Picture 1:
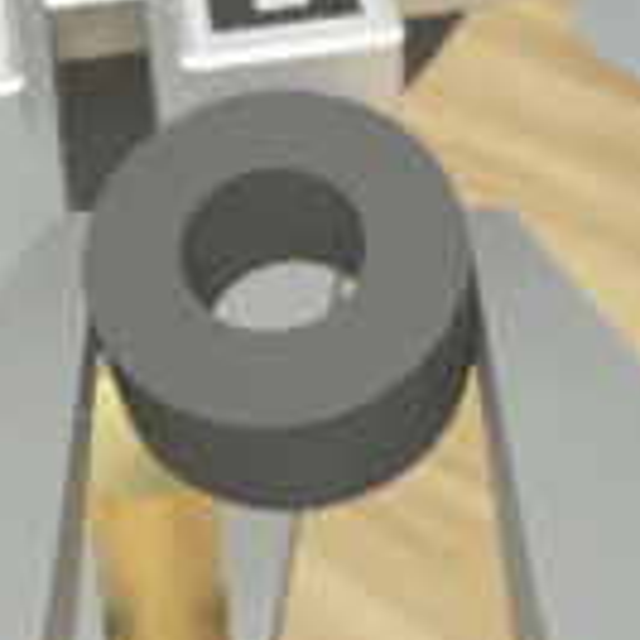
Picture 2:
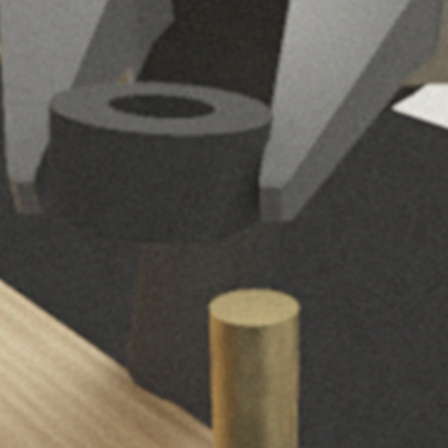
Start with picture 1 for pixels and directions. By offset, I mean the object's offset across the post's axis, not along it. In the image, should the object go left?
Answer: Yes
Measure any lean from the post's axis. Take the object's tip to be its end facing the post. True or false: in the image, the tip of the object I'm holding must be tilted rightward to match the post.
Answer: False
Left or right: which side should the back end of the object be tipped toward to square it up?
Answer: Right
